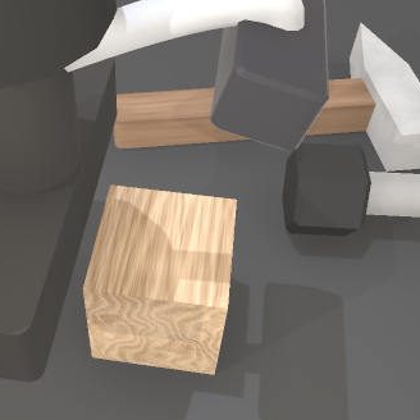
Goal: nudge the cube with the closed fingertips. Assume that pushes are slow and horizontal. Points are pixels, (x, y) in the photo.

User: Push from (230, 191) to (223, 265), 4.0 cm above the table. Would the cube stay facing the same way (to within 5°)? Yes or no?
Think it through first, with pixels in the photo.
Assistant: In the photo, it goes mostly down.
The center of mass is at (162, 280). Projected to the push's height, it's at (163, 268).
The push's line passes right of the center of mass.
Pushing down, right of the center of mass, turns it clockwise.
Answer: No
